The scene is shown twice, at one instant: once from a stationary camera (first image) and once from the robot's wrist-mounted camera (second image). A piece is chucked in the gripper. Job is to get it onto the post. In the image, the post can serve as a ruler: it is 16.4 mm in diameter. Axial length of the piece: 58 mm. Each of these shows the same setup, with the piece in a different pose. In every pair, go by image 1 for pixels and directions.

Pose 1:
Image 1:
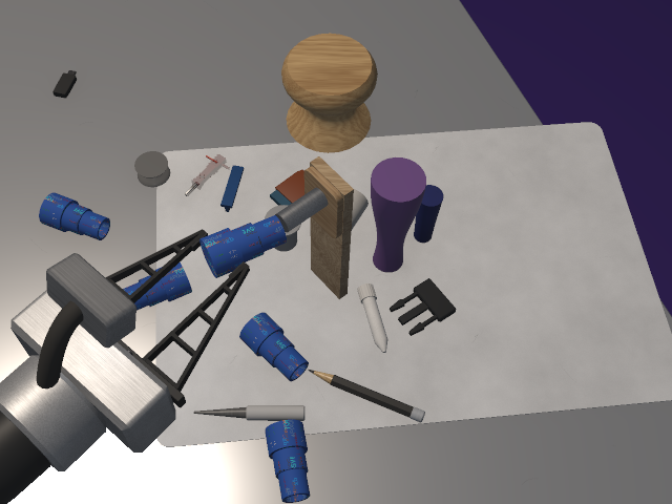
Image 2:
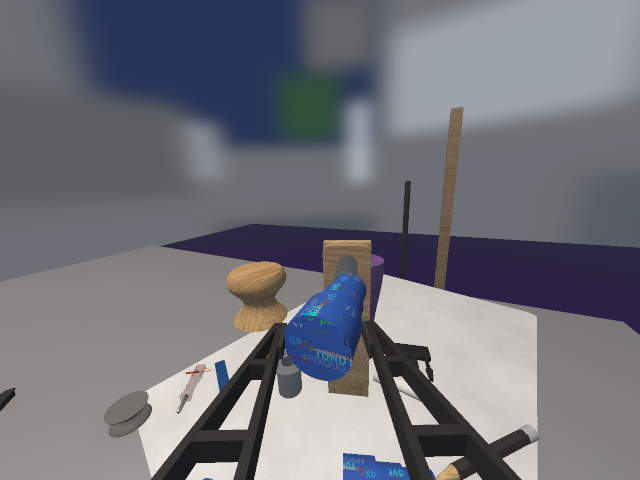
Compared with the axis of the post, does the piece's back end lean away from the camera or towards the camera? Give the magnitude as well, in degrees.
Away, 5.7°
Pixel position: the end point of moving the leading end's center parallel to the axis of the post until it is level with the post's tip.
(284, 226)
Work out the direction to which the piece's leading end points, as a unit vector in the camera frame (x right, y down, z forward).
[0.89, -0.38, 0.26]
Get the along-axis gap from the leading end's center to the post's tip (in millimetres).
3.4 mm

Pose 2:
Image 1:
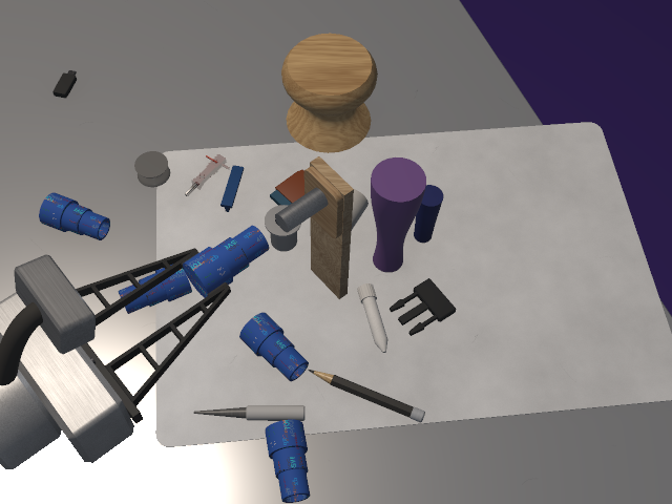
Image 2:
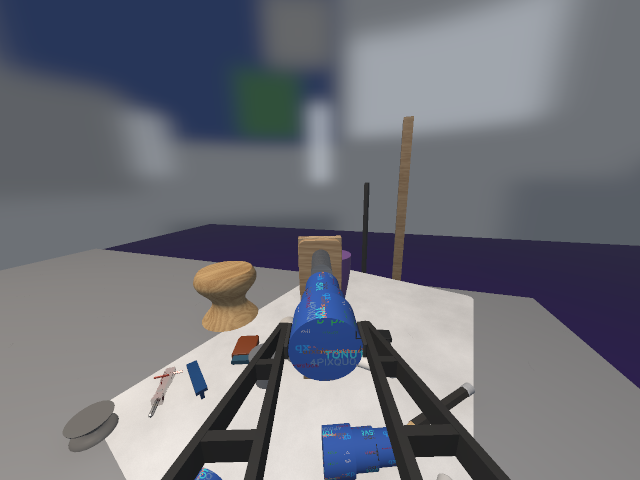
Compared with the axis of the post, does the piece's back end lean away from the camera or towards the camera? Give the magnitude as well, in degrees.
0.0°
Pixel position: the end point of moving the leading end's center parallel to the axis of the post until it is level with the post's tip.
(281, 223)
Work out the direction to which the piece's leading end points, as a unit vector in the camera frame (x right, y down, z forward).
[0.76, -0.54, 0.35]
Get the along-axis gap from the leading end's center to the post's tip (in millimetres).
20.2 mm
